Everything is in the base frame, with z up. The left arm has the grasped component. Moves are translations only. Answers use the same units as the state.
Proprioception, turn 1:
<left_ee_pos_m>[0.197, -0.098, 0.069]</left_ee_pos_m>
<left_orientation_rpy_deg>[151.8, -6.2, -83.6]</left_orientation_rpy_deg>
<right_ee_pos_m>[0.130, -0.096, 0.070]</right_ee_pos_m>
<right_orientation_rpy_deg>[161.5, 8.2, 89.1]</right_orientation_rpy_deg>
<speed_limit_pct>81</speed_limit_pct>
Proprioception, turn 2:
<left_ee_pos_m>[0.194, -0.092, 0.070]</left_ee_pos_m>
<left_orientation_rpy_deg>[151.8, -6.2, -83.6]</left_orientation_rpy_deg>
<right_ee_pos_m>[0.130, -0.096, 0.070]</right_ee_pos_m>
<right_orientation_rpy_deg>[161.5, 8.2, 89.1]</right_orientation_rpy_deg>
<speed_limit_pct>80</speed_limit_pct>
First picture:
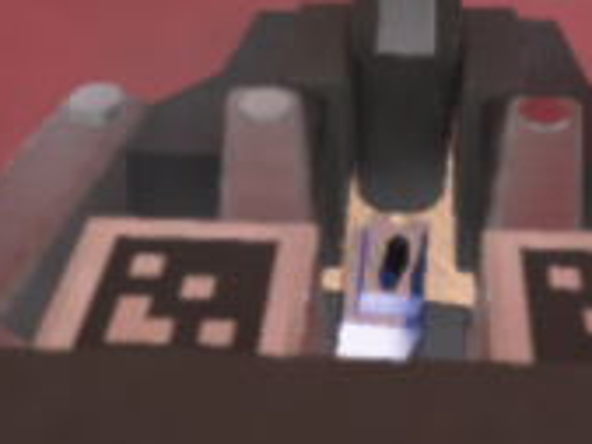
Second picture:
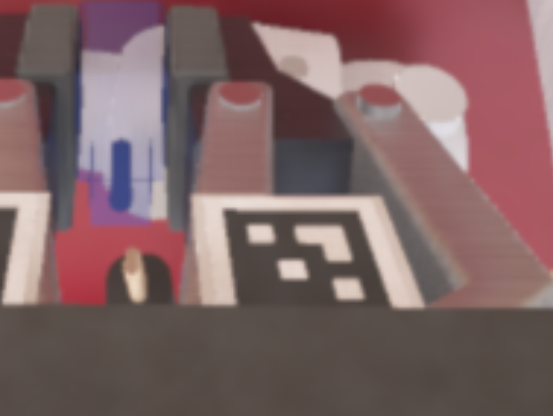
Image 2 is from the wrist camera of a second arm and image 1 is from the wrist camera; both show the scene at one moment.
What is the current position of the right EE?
[0.130, -0.096, 0.070]
